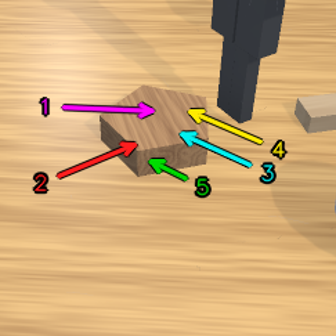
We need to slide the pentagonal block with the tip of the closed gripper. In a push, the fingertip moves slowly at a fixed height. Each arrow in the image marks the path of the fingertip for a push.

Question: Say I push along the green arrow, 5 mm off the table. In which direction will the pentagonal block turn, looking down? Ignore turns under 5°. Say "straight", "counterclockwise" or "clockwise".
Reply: clockwise
